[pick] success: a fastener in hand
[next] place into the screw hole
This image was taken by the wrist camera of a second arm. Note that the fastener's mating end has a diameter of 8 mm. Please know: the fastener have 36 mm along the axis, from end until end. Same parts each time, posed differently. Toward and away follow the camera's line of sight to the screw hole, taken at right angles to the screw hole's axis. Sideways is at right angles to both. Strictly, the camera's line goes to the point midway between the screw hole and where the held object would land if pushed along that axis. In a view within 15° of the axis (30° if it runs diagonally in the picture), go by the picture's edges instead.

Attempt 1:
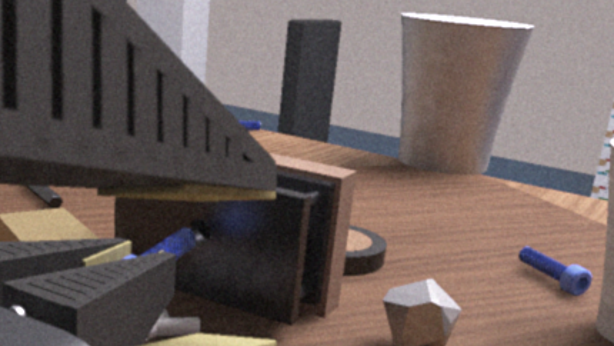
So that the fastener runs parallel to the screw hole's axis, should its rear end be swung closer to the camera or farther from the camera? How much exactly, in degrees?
closer, 5°

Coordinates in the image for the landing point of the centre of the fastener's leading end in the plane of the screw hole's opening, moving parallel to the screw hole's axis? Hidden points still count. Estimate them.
(197, 233)

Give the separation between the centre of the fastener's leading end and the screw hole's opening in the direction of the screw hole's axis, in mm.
6 mm

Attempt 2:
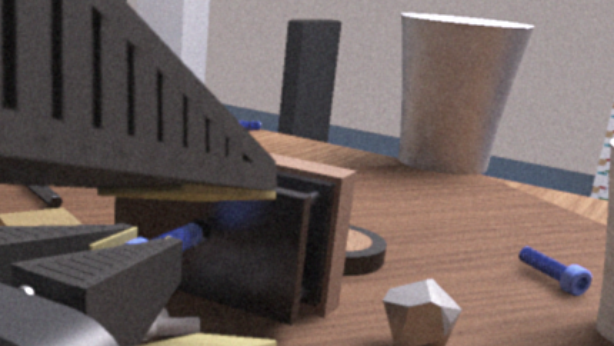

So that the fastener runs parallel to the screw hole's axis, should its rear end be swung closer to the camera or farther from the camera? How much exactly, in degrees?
0°

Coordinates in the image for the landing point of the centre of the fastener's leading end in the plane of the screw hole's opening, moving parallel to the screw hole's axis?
(199, 231)

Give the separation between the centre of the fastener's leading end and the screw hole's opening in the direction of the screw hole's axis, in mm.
4 mm

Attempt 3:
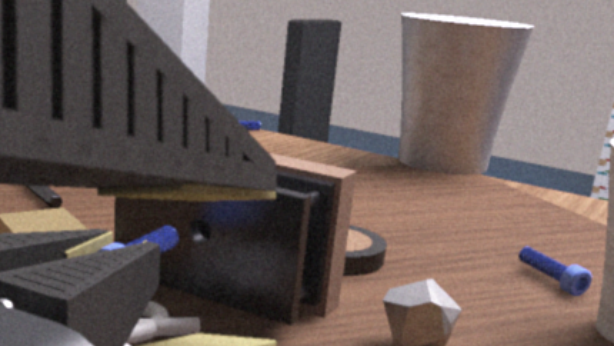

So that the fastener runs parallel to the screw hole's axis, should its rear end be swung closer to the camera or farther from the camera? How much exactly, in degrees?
farther, 3°

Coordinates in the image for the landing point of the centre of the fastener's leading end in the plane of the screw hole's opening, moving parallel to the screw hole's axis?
(188, 228)

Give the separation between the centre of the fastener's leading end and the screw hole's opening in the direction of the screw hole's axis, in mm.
12 mm

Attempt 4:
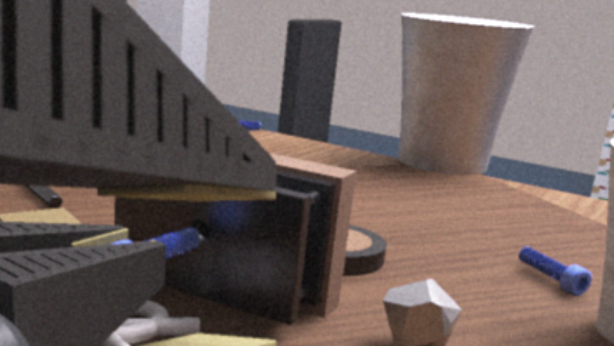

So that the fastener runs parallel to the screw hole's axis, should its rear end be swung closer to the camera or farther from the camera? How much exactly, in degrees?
closer, 9°

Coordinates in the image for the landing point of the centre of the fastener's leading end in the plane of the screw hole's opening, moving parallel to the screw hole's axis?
(199, 235)

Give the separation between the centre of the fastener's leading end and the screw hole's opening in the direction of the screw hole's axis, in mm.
5 mm

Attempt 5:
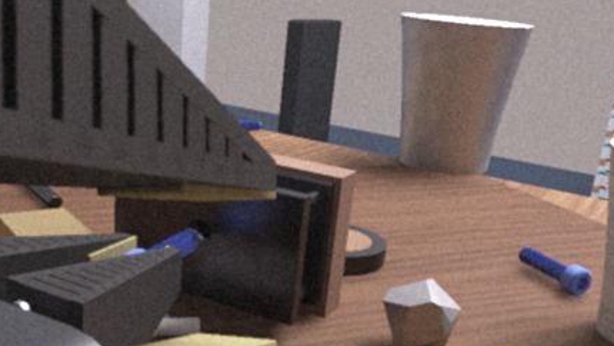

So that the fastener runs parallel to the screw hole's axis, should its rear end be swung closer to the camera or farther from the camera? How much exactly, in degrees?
0°

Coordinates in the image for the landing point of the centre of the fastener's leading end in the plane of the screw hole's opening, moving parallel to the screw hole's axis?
(203, 233)

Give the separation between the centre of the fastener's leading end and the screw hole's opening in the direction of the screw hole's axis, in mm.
8 mm

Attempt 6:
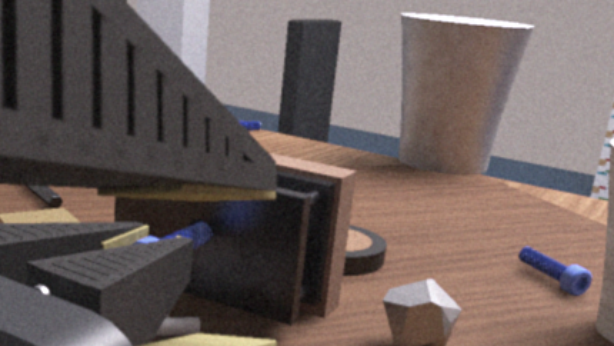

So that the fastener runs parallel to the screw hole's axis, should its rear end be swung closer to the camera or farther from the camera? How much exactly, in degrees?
0°

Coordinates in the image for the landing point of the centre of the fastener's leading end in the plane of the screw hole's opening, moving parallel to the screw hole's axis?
(203, 232)

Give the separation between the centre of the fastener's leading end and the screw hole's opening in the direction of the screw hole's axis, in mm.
0 mm

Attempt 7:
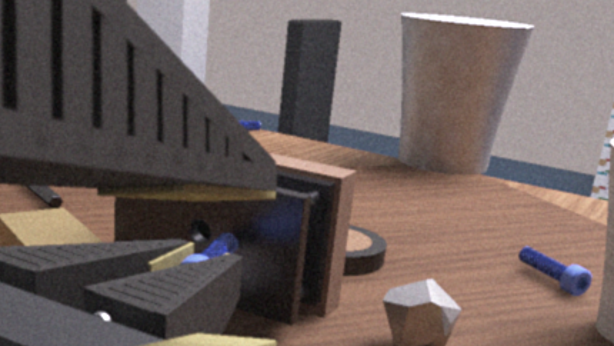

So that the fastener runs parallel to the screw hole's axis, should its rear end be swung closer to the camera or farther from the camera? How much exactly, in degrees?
farther, 11°

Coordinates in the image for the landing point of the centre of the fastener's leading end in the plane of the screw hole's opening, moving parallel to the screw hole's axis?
(232, 240)

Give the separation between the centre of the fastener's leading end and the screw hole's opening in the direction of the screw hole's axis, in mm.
3 mm

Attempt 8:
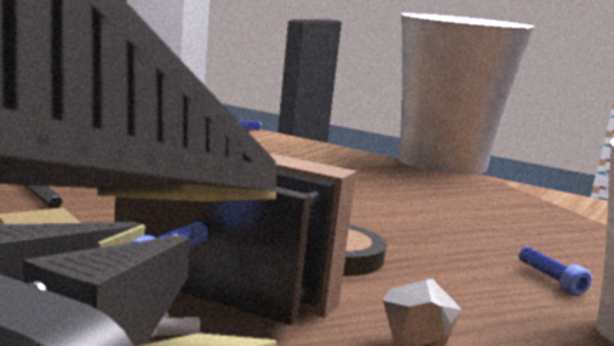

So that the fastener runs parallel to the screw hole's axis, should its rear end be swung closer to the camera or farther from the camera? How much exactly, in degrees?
0°

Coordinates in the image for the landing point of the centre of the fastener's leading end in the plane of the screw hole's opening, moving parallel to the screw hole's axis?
(199, 231)

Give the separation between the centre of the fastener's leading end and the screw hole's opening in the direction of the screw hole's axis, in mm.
0 mm
